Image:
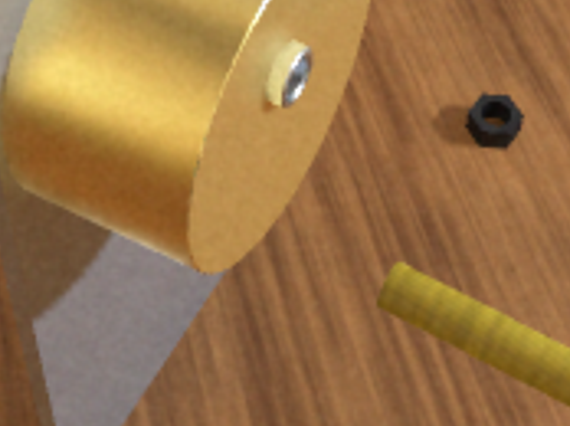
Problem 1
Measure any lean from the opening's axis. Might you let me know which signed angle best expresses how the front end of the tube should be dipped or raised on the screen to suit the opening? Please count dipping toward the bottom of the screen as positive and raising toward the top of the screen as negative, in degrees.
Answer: +2.7°
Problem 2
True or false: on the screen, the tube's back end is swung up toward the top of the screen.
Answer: False
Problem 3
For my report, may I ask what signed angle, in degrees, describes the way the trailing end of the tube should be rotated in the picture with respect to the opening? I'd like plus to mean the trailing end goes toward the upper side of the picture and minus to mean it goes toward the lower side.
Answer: +2.7°
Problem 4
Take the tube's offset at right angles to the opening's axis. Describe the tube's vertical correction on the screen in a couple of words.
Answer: Move it up
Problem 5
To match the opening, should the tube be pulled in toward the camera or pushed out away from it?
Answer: Pushed out
